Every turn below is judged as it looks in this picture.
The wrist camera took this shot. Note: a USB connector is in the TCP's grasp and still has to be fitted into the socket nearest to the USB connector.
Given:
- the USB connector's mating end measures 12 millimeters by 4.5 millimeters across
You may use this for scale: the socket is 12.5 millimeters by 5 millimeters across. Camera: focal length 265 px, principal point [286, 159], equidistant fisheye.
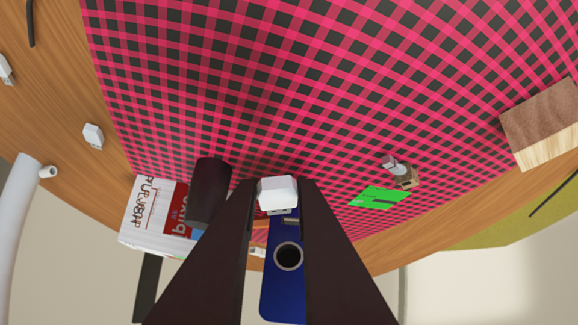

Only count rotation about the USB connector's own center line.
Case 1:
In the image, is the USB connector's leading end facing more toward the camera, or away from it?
Away
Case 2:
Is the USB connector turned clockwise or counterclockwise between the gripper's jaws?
Counterclockwise
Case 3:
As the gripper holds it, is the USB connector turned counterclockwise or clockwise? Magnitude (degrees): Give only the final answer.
7° counterclockwise
